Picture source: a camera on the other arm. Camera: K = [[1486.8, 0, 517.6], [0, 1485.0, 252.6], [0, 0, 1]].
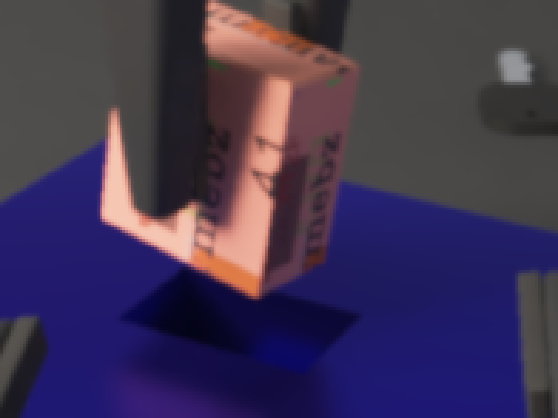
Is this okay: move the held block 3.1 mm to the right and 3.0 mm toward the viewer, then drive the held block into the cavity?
No. Tilt the held block's top 9° to the left, pivoting on its lower end. Twist it 8° anticlockwise, as seen from its top. Then make that move, and slide it straight in.
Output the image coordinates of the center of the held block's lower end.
(213, 243)
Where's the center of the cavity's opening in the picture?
(241, 317)
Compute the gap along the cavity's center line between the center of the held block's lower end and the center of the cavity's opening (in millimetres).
8.7 mm
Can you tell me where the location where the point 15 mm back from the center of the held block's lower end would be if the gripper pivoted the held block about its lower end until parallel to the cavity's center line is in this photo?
(209, 130)
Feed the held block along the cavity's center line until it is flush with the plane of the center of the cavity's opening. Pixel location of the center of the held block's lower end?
(215, 305)
